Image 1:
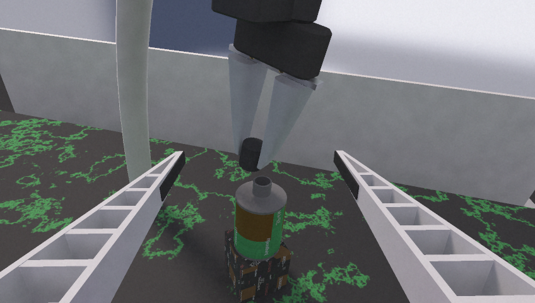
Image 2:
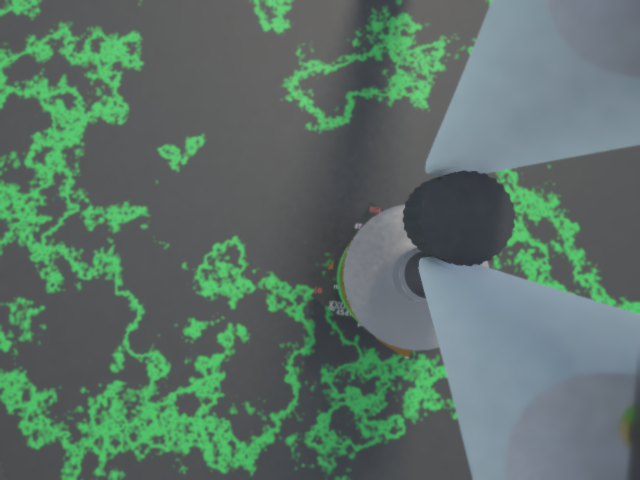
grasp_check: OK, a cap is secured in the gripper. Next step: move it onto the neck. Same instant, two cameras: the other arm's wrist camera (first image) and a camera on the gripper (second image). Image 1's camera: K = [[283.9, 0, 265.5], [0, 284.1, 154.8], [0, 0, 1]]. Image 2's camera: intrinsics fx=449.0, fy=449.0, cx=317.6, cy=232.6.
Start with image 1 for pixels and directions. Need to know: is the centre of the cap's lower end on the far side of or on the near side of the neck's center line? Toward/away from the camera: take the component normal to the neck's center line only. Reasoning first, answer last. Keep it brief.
Image 1: leading end at (250,164), neck at (262,180)
Image 2: leading end at (441,217), neck at (428,274)
Let g be the gap along the axis, d the offset away from image 1's camera, and s the offset to the right in image 1
s ≈ -15.9 mm
In image 1 it looks 18.5 mm out along the axis: 0.82 g + 0.58 d + 0.02 s = 18.5
In image 2 it looks 7.5 mm out along the axis: 0.23 g + 0.88 d + 0.42 s = 7.5
Solving: g = 14.2 mm, d = 12.4 mm
Answer: far side
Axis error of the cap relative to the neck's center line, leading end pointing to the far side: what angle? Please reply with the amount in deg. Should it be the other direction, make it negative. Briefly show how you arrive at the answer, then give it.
If it were straight, the cap would be seen about 58° from end-on
It's seen about 52° from end-on
Its back end leans 58 - 52 = 6° to the near side, so its leading end points to the far side
Answer: 6
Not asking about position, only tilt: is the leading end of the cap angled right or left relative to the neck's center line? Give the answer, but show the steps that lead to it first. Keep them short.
Leading end at (250,164)
20 mm back along its center line: (253,150)
If it were straight, that would be at (251,149)
The difference has a component of 2.3 px right
At about 0.87 px/mm, that's 2.3 / 0.87 = 2.6 mm
Its back end leans asin(2.6 / 20) = 7° that way, so its leading end points left
Answer: left
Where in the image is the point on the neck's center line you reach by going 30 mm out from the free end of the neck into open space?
(264,159)
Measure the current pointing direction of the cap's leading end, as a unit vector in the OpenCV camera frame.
[-0.21, 0.79, 0.58]
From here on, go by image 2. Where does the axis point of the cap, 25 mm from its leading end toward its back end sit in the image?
(463,218)
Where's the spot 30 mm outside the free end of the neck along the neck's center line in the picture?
(451,271)
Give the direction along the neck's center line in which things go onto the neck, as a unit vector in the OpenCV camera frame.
[0.01, 0.12, 0.99]
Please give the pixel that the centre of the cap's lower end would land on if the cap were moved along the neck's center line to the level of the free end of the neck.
(432,222)
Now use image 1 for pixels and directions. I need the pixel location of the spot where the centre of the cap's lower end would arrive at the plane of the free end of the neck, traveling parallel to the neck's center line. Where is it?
(249,174)
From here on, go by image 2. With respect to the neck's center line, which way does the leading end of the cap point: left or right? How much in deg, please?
right, 1 degree
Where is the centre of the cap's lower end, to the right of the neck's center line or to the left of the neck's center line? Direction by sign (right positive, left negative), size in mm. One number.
2.0
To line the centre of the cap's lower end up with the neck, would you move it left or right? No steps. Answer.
left
